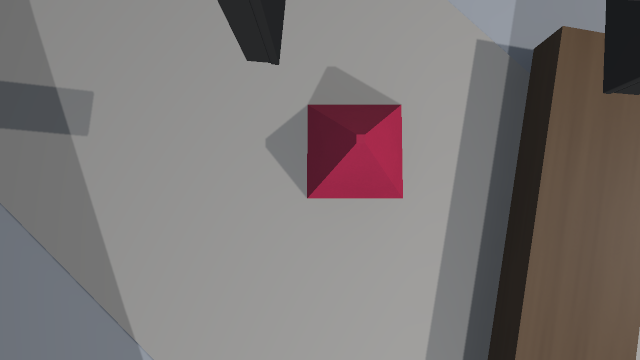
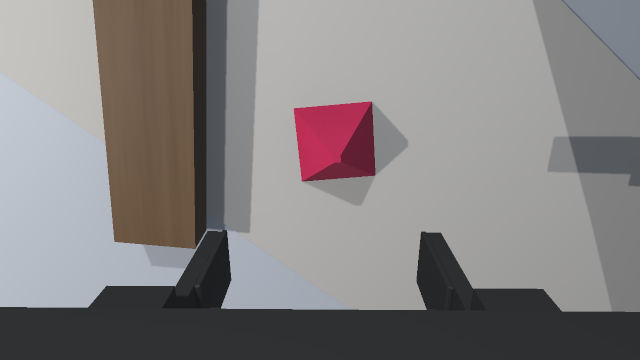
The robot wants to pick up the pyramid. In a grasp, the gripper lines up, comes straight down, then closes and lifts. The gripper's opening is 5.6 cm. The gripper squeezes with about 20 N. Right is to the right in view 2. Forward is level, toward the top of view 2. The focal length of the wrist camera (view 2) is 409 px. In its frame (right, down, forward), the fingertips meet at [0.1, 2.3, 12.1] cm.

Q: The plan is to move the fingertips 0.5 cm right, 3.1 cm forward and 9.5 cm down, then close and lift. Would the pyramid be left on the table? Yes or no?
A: Yes
